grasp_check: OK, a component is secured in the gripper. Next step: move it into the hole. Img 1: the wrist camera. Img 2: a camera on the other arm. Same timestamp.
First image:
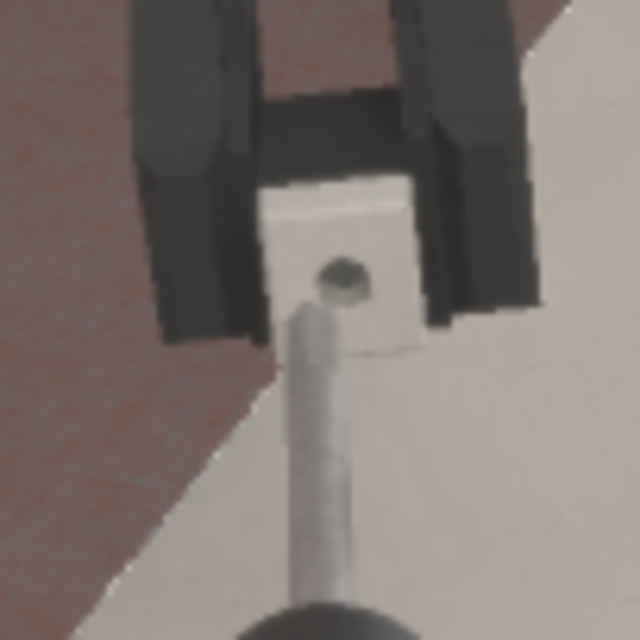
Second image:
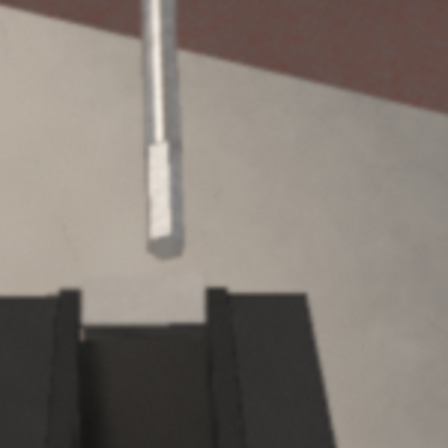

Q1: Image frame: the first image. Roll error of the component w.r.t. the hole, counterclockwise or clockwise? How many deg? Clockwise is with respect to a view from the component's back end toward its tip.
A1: counterclockwise, 13°

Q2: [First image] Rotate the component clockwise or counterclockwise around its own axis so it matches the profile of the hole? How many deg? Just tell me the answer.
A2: clockwise, 13°

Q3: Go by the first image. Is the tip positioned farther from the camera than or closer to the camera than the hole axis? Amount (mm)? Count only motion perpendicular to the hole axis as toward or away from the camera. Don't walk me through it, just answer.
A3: farther, 0.1 mm

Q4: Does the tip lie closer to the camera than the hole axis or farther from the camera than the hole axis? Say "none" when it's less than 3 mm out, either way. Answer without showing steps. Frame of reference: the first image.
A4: none

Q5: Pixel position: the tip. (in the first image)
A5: x=313, y=324

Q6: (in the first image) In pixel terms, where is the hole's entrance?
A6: x=343, y=285

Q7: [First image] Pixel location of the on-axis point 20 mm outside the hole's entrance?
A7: x=351, y=417

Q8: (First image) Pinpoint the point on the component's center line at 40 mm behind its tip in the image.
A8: x=324, y=635

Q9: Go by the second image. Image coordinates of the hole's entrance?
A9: x=143, y=312

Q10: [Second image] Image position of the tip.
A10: x=165, y=249

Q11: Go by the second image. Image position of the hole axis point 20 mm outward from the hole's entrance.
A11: x=140, y=121

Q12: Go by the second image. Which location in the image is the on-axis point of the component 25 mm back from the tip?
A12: x=159, y=32

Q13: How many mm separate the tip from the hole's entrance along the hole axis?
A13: 6.0 mm

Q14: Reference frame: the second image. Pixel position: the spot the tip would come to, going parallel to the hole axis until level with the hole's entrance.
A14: x=167, y=311

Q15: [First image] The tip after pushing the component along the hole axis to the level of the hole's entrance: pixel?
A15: x=311, y=287
